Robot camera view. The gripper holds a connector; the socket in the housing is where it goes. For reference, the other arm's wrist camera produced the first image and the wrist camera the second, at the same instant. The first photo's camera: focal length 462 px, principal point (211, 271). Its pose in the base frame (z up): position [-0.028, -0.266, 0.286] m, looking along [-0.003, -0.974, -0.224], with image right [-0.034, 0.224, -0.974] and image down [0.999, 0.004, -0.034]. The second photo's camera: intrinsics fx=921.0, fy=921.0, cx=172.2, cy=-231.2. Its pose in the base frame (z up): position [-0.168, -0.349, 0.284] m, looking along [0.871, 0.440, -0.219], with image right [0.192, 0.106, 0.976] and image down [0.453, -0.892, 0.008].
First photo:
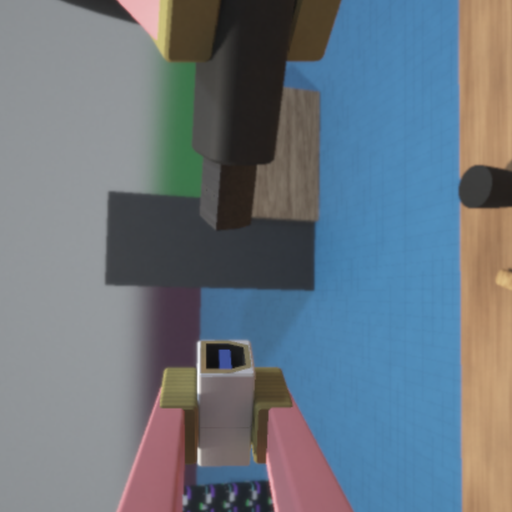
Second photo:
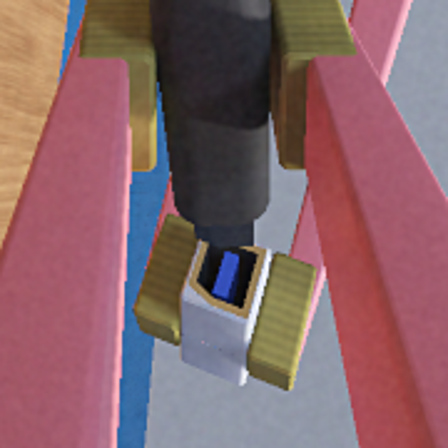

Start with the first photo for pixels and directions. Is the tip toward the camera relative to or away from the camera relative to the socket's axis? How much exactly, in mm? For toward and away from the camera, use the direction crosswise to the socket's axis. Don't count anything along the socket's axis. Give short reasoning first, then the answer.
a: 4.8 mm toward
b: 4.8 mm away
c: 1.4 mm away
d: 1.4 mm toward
The first photo: tip at (225, 222), socket at (225, 356)
The second photo: tip at (223, 216), socket at (226, 271)
Let g be the gap along the axis, d the offset away from the first photo's camera, and s the offset to the right in the first photo
s ≈ -0.5 mm
In the first photo it looks 23.9 mm out along the axis: 0.8 g + 0.6 d = 23.9
In the second photo it looks 6.2 mm out along the axis: 0.4 g - 0.88 d + 0.26 s = 6.2
Solving: g = 26.3 mm, d = 4.8 mm
So: b
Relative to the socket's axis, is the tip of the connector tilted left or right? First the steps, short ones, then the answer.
Tip at (225, 222)
30 mm back along its center line: (241, 37)
If it were straight, that would be at (230, 37)
The difference has a component of 11.6 px right
At about 6.54 px/mm, that's 11.6 / 6.54 = 1.8 mm
Its back end leans asin(1.8 / 30) = 3° that way, so its tip points left
So: left
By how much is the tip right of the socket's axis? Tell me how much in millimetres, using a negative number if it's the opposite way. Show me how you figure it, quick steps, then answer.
Tip at (225, 222), socket at (225, 356)
Gap along the axis ≈ 26.3 mm
Pushed straight in, it lands at (223, 342)
Its miss has a component of 2.4 px left
Scale that way ≈ 4.95 px/mm
Offset = 2.4 / 4.95 = 0.5 mm
So: -0.5
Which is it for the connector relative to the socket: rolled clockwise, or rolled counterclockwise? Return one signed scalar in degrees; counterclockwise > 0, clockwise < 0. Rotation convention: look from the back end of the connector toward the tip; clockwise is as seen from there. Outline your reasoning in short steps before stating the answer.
Across its tip, its midline runs from (207, 223) to (244, 221)
Matched to the socket, that would run from (205, 221) to (245, 223)
So it's rolled about 21° counterclockwise
So: +21
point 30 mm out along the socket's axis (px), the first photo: (229, 211)
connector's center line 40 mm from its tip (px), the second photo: (210, 21)
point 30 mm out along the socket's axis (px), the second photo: (233, 168)
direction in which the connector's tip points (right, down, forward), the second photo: [0.06, 0.79, 0.60]
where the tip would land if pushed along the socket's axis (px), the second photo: (218, 303)
